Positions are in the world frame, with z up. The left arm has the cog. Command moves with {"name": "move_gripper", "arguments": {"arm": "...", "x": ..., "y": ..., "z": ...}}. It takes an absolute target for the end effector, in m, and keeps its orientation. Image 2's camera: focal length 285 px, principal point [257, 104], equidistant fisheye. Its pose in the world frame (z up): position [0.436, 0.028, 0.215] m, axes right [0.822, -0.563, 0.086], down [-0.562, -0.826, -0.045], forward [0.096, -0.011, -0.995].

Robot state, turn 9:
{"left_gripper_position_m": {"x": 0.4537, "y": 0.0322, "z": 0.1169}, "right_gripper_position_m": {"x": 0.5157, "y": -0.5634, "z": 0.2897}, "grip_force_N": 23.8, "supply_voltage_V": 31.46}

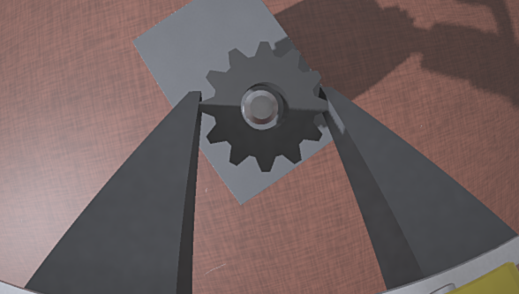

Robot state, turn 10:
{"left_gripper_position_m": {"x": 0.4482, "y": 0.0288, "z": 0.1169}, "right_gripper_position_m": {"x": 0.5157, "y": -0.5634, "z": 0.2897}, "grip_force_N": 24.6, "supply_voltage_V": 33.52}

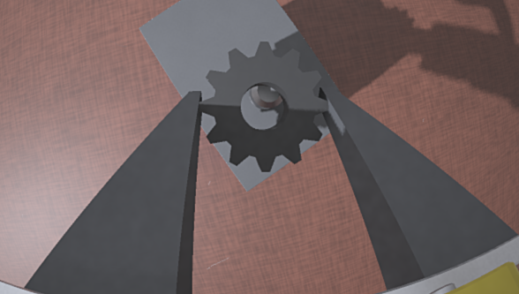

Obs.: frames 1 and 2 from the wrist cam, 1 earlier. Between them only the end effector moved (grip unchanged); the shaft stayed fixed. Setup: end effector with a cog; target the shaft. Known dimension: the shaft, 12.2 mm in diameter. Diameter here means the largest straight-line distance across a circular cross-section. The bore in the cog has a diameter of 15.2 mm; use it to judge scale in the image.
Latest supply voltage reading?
33.52 V
